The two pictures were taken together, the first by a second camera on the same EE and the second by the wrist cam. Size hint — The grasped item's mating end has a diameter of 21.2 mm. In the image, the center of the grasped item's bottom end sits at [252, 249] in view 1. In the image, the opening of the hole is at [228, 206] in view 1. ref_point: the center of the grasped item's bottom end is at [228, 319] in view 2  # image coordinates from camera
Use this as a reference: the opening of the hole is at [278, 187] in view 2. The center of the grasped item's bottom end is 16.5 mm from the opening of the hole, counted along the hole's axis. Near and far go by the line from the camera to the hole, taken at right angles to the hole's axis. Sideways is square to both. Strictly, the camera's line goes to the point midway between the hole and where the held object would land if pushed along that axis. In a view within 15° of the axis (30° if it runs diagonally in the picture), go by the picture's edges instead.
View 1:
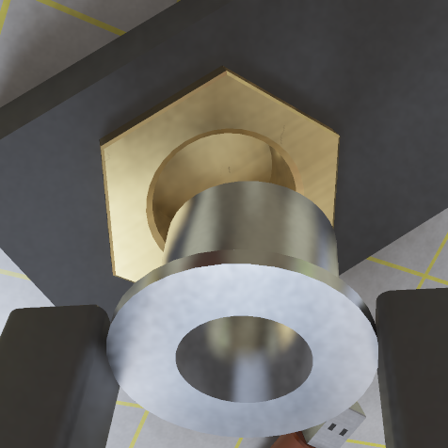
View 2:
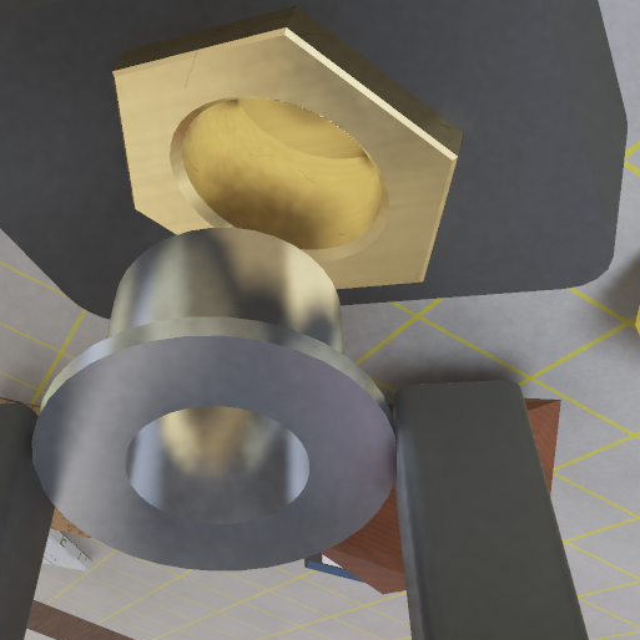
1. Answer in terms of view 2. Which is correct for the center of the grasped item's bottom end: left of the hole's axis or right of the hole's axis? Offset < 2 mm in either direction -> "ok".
ok

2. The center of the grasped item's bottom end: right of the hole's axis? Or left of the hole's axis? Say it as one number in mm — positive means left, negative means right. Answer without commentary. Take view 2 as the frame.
-0.4

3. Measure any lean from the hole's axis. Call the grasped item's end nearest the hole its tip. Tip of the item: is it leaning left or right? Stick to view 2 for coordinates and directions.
Left.

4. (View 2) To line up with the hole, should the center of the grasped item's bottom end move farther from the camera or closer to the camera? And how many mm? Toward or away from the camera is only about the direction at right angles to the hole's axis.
closer, 1.0 mm

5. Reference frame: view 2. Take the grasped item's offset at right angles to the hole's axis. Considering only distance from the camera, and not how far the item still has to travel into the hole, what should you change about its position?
Move it closer to the camera

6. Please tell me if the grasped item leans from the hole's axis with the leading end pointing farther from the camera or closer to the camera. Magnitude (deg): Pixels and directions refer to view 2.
farther, 19 deg

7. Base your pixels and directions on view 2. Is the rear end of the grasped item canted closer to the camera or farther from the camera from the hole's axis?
closer

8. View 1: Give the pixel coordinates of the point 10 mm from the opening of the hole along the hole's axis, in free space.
[242, 234]

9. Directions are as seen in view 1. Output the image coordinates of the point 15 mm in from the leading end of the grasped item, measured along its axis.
[246, 340]

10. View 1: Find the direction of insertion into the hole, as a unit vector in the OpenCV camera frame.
[-0.32, -0.45, 0.84]

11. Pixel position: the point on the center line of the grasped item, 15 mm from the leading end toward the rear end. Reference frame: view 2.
[220, 440]

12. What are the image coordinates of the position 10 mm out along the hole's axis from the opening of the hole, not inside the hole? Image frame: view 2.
[248, 260]

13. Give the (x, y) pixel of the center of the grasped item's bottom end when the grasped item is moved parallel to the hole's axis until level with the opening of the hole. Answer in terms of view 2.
[279, 194]

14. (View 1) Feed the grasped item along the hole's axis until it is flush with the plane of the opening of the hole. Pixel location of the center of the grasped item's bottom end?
[227, 199]
